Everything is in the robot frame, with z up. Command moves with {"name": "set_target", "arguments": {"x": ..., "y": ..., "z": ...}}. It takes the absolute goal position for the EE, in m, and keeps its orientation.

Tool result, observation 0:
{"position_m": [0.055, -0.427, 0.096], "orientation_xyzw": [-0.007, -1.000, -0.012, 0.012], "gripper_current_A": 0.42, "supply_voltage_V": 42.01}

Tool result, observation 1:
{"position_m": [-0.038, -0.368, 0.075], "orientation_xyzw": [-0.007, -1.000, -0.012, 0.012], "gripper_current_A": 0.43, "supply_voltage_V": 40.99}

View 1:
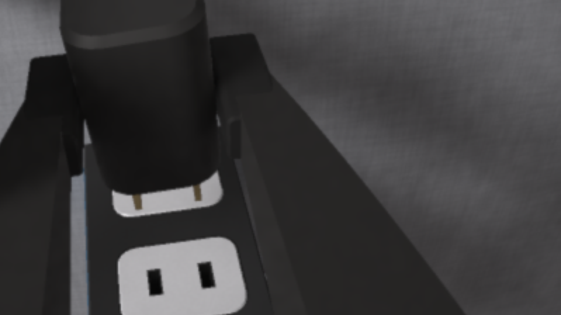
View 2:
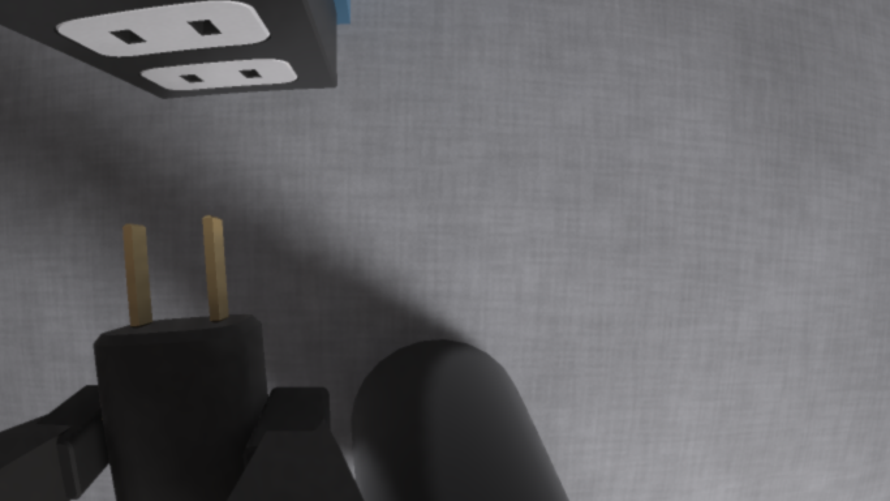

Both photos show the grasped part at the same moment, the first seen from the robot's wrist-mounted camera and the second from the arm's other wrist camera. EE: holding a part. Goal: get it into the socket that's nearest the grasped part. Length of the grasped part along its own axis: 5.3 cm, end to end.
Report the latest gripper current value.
0.43 A
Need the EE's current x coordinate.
-0.038
